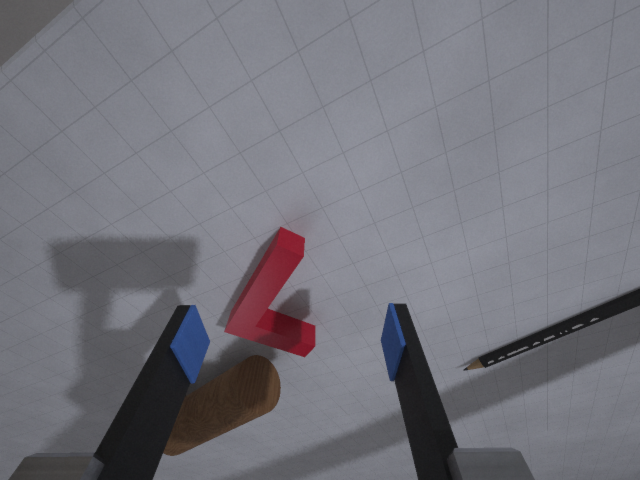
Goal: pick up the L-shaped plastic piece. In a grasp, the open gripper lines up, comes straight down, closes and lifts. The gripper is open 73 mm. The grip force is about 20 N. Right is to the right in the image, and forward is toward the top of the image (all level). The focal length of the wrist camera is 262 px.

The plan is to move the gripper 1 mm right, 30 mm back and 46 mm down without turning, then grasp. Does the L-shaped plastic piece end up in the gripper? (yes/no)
no

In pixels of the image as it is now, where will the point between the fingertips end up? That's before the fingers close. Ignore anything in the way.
[303, 290]

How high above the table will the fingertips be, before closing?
4 mm
